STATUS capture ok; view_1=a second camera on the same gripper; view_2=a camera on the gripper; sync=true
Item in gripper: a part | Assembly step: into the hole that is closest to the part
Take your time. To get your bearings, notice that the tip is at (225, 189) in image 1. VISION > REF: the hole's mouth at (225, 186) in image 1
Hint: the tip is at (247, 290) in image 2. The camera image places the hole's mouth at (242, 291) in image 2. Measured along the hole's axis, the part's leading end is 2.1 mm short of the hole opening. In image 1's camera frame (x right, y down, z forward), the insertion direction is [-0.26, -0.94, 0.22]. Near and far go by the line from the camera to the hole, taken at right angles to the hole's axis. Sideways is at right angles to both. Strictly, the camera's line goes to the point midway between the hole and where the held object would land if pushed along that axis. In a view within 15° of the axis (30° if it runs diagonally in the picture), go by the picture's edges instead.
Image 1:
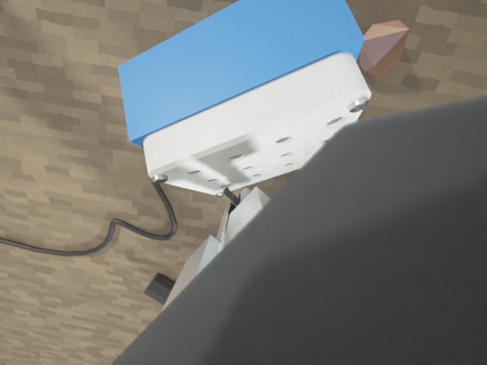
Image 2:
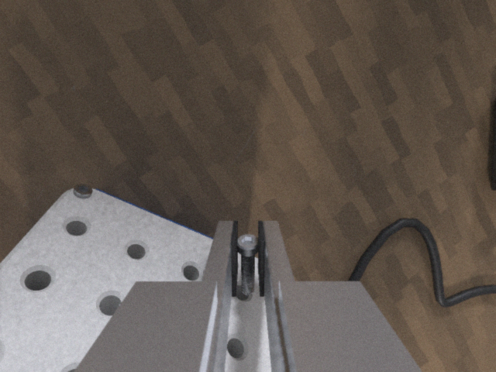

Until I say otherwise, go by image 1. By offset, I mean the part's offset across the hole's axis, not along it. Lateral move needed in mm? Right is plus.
1 mm
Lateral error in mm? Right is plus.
-1 mm
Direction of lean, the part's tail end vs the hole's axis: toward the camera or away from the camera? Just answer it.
Toward
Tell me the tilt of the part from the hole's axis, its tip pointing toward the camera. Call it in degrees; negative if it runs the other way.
-4
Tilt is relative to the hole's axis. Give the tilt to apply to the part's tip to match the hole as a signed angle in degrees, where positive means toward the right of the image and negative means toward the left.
+29°
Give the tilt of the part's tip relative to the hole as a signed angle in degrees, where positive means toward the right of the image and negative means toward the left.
-29°
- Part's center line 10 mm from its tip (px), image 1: (235, 200)
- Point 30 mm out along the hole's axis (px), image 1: (237, 231)
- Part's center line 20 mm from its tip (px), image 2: (247, 250)
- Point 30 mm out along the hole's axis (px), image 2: (285, 245)
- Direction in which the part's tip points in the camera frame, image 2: [0.00, 0.85, 0.53]
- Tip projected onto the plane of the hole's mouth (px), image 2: (245, 292)
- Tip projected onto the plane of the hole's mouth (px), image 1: (224, 186)
